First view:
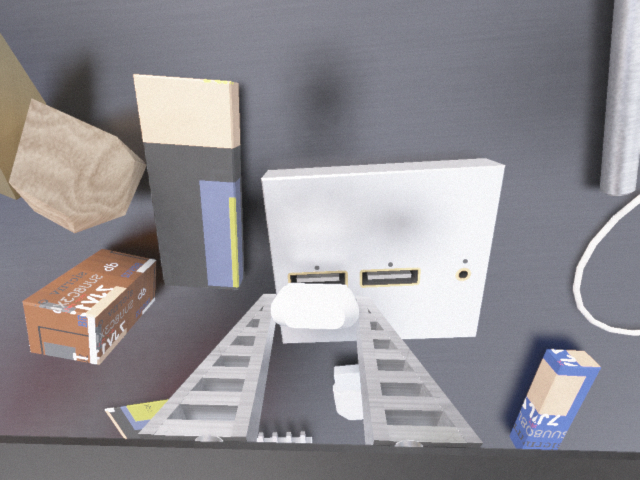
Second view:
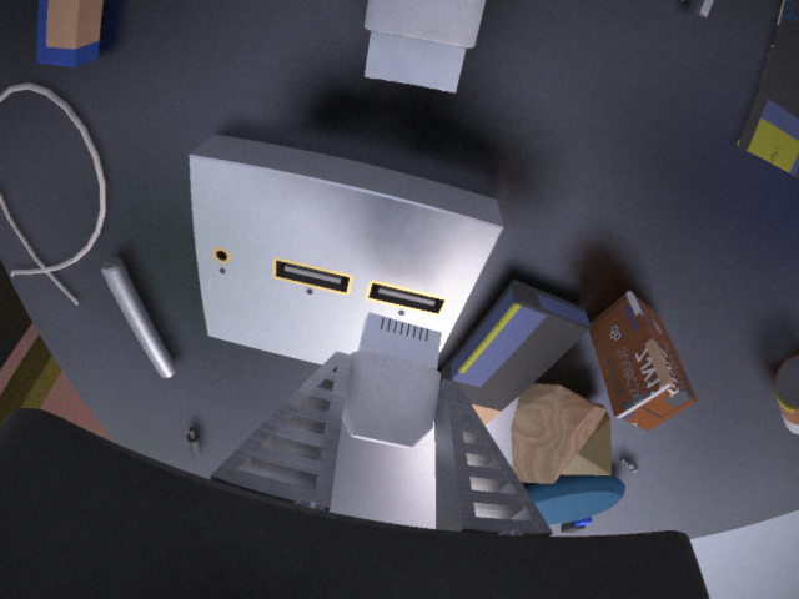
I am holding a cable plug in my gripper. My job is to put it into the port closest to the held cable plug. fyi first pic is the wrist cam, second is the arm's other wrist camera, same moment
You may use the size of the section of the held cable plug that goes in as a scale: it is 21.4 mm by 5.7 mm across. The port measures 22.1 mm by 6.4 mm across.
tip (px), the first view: (317, 291)
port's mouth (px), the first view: (317, 280)
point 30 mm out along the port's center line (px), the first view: (316, 329)
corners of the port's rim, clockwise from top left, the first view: (289, 274), (345, 272), (345, 286), (291, 288)
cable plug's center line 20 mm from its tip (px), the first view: (315, 305)
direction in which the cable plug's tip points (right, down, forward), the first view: [0.02, -0.05, 1.00]
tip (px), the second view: (403, 325)
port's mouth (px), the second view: (406, 298)
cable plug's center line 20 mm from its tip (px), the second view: (390, 394)
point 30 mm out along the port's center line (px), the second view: (399, 382)
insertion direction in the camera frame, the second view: [0.07, -0.68, 0.73]
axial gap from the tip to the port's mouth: 9.8 mm
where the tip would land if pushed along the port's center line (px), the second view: (405, 301)
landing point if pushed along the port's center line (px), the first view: (317, 278)
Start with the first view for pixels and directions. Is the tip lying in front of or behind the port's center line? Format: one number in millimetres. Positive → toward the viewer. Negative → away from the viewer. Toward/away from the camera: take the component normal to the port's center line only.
1.2
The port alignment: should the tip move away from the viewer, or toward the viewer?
away
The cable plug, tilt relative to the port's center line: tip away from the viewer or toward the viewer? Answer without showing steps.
away
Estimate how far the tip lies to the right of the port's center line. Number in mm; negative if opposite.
-0.1
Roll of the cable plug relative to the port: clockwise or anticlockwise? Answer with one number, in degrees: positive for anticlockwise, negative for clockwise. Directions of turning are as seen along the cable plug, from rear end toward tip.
-4
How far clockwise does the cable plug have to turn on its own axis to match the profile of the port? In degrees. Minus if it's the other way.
-4
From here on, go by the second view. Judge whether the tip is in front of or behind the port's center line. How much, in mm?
behind, 1.2 mm
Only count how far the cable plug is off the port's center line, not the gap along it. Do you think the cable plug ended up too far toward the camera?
No
